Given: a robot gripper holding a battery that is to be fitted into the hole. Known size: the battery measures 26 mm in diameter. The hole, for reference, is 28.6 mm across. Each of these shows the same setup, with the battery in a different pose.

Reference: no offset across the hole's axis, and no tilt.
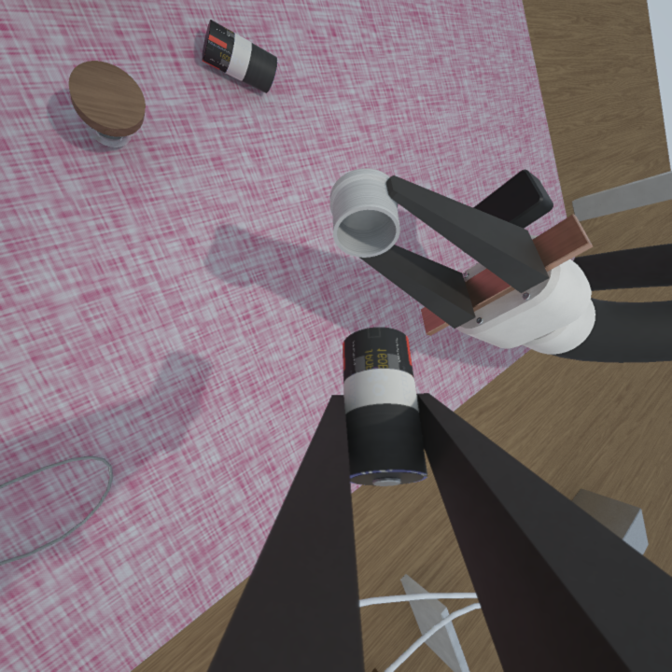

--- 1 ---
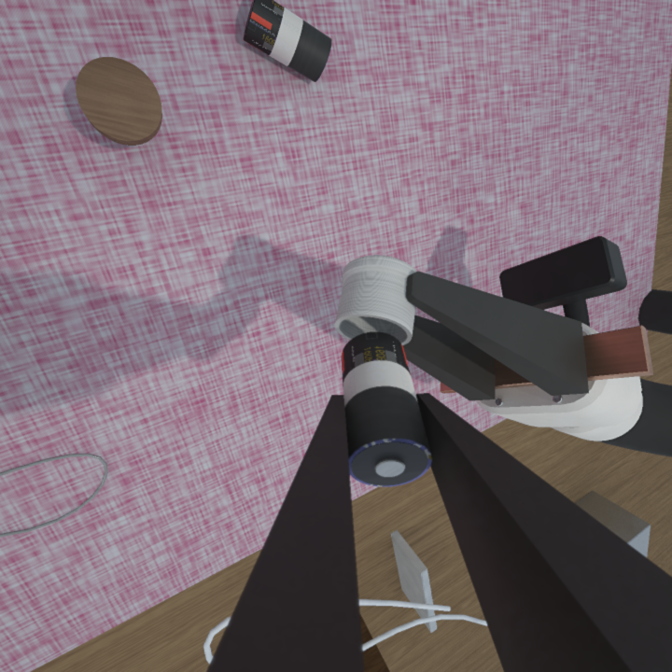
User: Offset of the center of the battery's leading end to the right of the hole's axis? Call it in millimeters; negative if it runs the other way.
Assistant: 1.6
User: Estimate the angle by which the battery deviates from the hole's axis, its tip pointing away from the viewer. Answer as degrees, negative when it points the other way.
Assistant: 29.6
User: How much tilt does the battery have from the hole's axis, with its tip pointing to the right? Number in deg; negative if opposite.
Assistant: -12.1
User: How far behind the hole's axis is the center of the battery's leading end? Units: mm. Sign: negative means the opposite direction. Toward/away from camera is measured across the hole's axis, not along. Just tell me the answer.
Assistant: 3.0

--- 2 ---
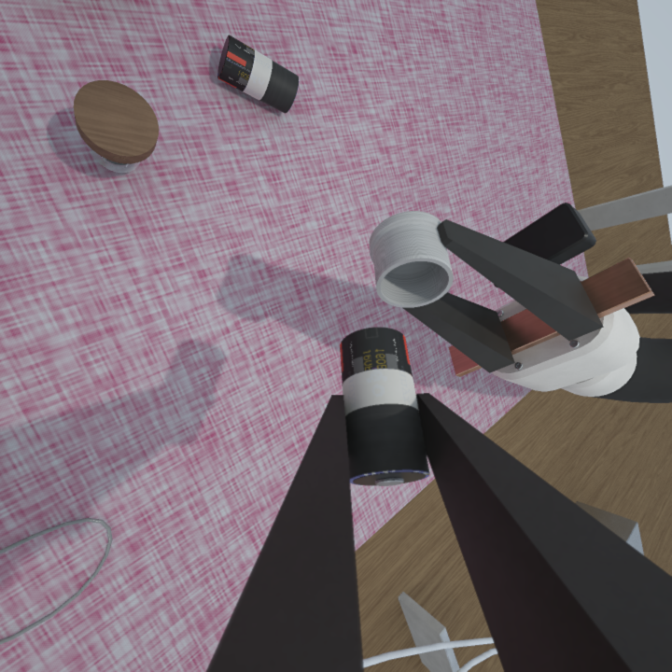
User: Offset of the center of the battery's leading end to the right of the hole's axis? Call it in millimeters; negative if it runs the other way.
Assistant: -19.6
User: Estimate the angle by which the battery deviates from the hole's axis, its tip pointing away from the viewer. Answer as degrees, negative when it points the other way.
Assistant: -1.8
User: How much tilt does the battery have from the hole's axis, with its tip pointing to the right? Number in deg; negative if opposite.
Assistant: -1.9

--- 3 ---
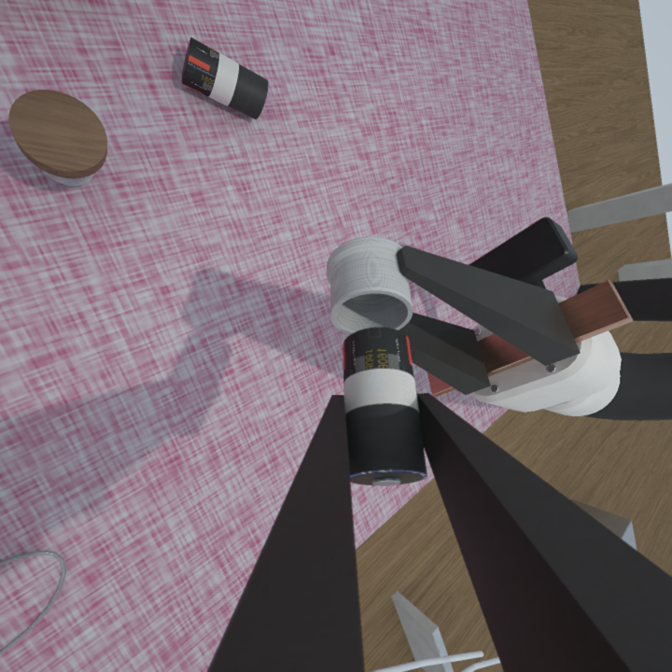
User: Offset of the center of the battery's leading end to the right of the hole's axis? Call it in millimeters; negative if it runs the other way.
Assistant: 0.8
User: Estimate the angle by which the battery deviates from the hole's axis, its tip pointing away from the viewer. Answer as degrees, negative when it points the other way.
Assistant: -0.2
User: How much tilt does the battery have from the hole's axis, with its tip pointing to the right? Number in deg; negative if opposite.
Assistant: 0.2
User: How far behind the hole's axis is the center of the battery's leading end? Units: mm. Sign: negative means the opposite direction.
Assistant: 5.7

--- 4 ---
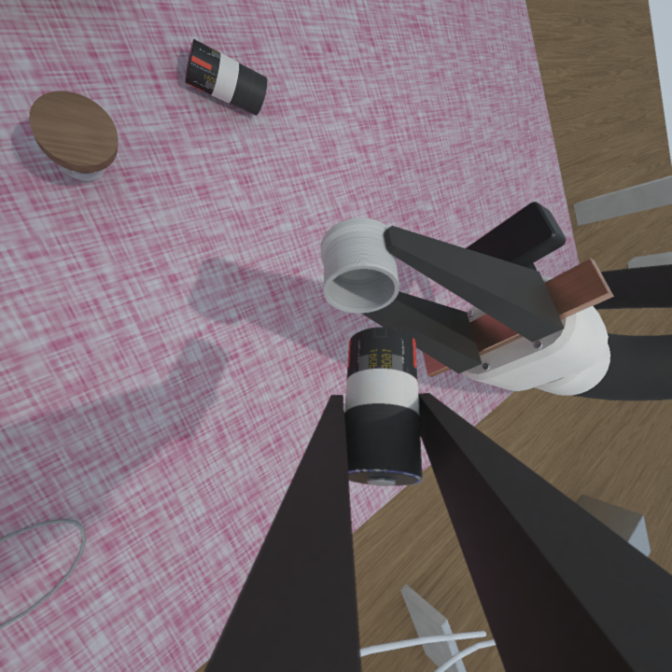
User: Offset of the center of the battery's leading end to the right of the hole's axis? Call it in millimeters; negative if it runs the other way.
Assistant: 6.7
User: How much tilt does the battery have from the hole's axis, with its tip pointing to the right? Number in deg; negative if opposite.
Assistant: 4.8
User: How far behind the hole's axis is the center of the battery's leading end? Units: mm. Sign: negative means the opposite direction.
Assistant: 2.0

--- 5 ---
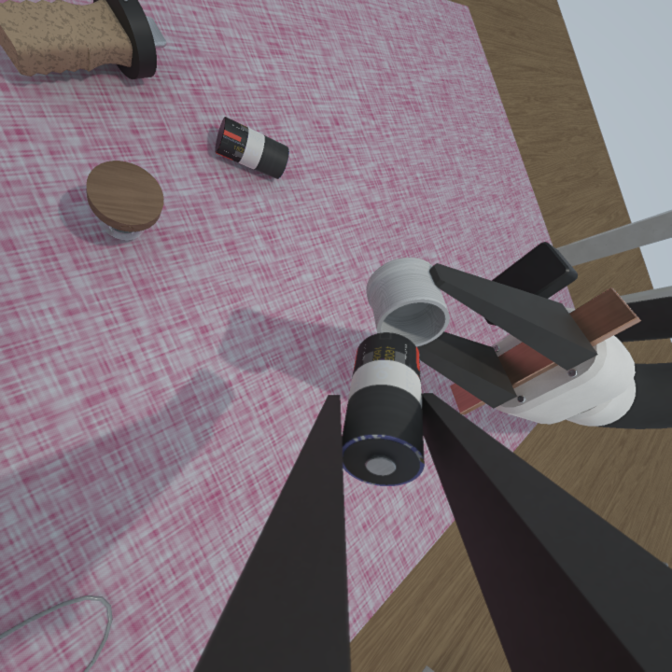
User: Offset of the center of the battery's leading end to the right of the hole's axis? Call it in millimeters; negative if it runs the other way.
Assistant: -13.6
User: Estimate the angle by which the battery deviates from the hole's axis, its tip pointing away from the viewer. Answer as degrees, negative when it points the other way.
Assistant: 16.0
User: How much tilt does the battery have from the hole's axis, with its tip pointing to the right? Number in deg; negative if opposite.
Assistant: 8.9
